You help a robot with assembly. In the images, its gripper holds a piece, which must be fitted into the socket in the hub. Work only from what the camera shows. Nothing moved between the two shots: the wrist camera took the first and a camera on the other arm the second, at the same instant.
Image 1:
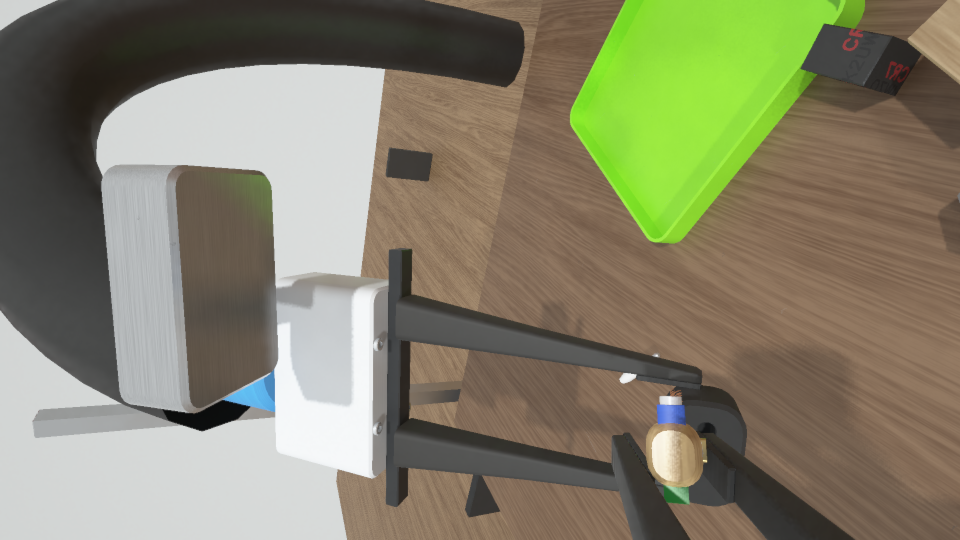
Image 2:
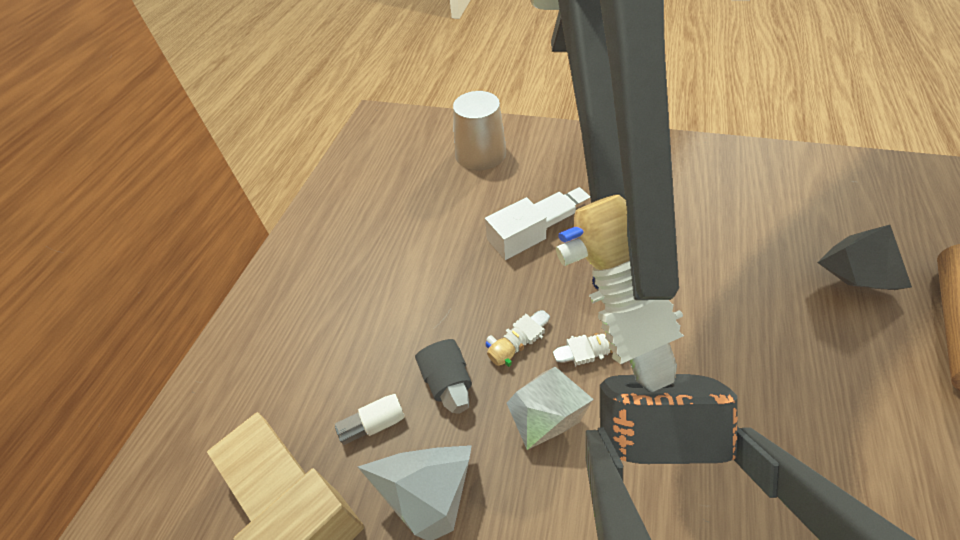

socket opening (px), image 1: [705, 442]
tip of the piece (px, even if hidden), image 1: [676, 441]
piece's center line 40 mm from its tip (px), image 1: [674, 452]
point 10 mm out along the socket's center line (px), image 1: [709, 457]
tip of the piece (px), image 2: [661, 385]
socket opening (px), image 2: [649, 384]
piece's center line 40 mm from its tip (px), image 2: [608, 234]
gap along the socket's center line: 2.2 mm
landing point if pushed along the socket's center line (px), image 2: [661, 394]
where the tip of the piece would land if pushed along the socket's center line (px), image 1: [676, 438]
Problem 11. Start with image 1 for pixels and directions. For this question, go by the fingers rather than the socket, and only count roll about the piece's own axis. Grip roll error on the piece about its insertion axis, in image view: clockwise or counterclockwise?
clockwise
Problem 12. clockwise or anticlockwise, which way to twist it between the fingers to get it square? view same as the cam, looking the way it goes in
anticlockwise
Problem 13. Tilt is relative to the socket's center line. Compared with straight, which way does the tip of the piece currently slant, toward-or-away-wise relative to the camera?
Away from the camera
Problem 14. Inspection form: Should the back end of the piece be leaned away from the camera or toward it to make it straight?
The back end should be leaned 21° away from the camera.
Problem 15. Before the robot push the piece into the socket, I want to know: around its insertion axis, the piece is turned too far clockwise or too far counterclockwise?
Too far counterclockwise
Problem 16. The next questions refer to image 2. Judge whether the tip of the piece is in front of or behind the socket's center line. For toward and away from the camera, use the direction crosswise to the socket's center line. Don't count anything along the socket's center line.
in front
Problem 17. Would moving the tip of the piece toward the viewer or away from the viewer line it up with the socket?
away
